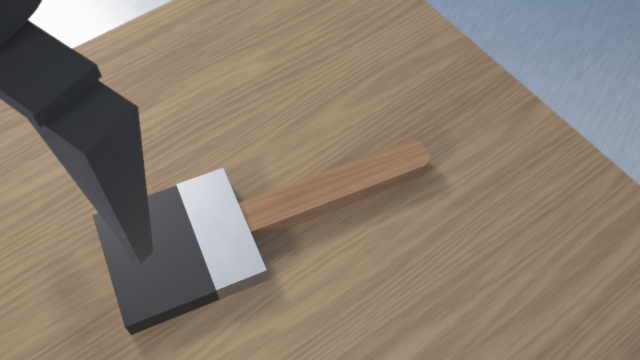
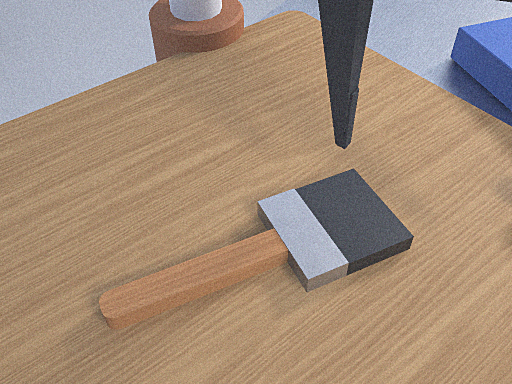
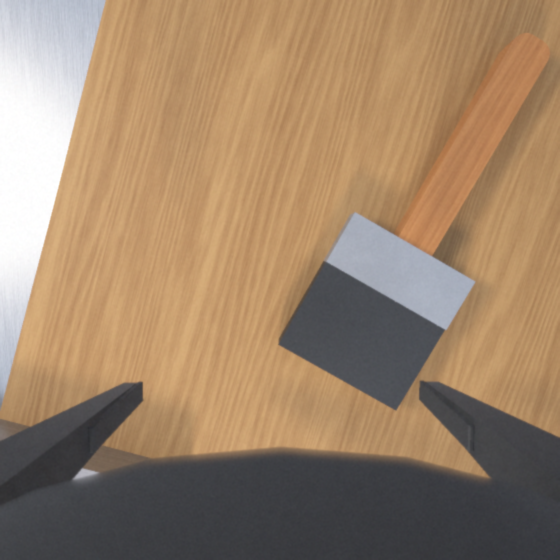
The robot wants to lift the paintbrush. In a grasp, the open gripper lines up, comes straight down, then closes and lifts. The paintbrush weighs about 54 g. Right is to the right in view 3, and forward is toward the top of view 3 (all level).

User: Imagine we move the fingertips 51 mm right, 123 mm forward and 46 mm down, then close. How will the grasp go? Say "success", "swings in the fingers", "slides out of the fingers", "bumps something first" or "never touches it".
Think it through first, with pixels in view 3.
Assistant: Open fingertips: [280, 101] and [499, 100]
Their height above the table: 4 mm
Way in: a finger hits the paintbrush at [509, 101].
Answer: bumps something first

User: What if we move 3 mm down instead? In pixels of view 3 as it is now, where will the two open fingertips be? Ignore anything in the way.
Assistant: [145, 388] and [416, 387]
